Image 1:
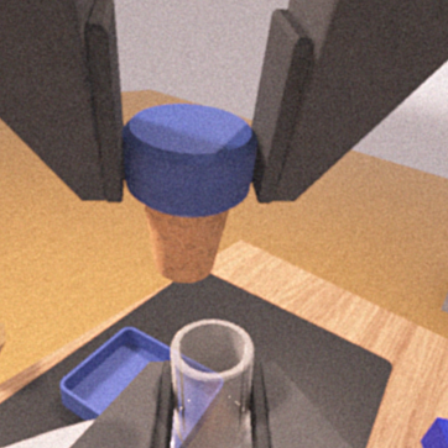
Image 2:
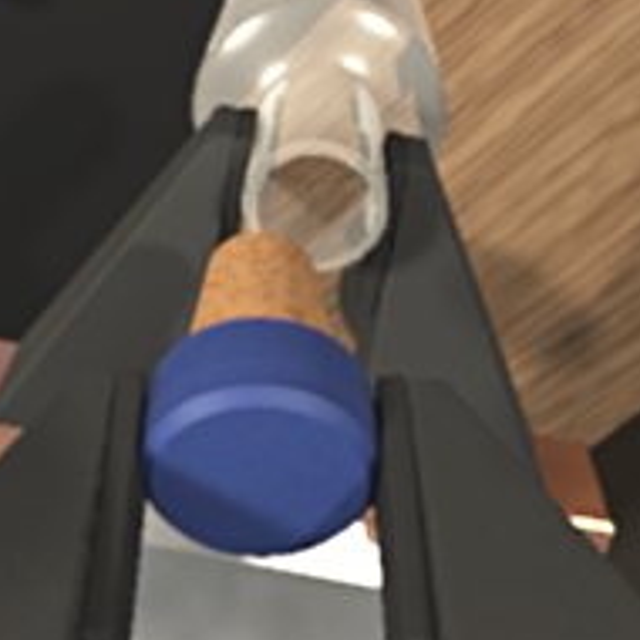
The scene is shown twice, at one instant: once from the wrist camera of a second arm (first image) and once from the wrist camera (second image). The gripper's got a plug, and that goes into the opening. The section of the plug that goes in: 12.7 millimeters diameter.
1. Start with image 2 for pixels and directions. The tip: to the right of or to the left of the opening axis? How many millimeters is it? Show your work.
Tip at [262, 275], opening at [314, 209]
Gap along the axis ≈ 18.4 mm
Pushed straight in, it lands at [273, 189]
Its miss has a component of 43.0 px to the left
Scale that way ≈ 9.17 px/mm
Offset = 43.0 / 9.17 = 4.7 mm
=> Left, 4.7 mm

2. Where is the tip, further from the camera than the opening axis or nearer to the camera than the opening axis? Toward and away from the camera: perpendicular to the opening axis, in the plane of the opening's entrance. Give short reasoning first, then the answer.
Image 2: tip at [262, 275], opening at [314, 209]
Image 1: tip at [184, 261], opening at [212, 346]
Let g be the gap along the axis, d the offset away from image 2's camera, and s the offset to the right in image 2
s ≈ -4.7 mm
In image 2 it looks 6.3 mm out along the axis: 0.44 g + 0.89 d + 0.04 s = 6.3
In image 1 it looks 14.0 mm out along the axis: 0.7 g - 0.71 d + 0.06 s = 14.0
Solving: g = 18.5 mm, d = -1.9 mm
=> Nearer

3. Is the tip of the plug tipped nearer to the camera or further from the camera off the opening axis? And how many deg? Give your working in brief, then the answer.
Tip at [262, 275]
20 mm back along its center line: [260, 444]
If it were straight, that would be at [244, 411]
The difference has a component of 33.9 px further from the camera
At about 11.08 px/mm, that's 33.9 / 11.08 = 3.1 mm
Its tail end leans asin(3.1 / 20) = 9° that way, so its tip points nearer to the camera
=> Nearer, 9°

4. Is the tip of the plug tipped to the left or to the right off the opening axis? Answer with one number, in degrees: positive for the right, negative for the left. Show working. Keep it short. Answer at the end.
Tip at [262, 275]
20 mm back along its center line: [260, 444]
If it were straight, that would be at [244, 411]
The difference has a component of 18.5 px to the right
At about 13.31 px/mm, that's 18.5 / 13.31 = 1.4 mm
Its tail end leans asin(1.4 / 20) = 4° that way, so its tip points to the left
=> -4
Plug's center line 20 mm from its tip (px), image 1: [189, 153]
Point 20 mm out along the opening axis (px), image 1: [212, 259]
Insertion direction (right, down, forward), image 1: [0.00, 0.85, 0.53]
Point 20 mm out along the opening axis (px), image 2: [310, 307]
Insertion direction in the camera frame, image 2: [0.09, -0.32, 0.94]
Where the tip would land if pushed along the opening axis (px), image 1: [187, 340]

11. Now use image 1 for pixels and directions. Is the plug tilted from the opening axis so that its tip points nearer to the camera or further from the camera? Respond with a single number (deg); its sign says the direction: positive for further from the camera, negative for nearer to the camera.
9

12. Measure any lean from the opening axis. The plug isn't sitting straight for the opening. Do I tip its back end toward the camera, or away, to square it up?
Away
